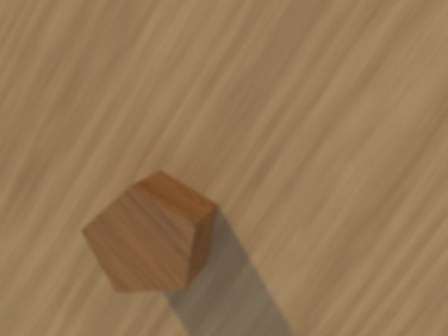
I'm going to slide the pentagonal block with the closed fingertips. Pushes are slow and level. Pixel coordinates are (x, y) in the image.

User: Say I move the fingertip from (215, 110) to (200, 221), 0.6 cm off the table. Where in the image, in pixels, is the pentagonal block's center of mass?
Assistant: (156, 233)

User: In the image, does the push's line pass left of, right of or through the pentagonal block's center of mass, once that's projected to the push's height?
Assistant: Right of it

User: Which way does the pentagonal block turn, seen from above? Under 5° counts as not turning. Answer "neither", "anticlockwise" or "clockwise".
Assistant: clockwise
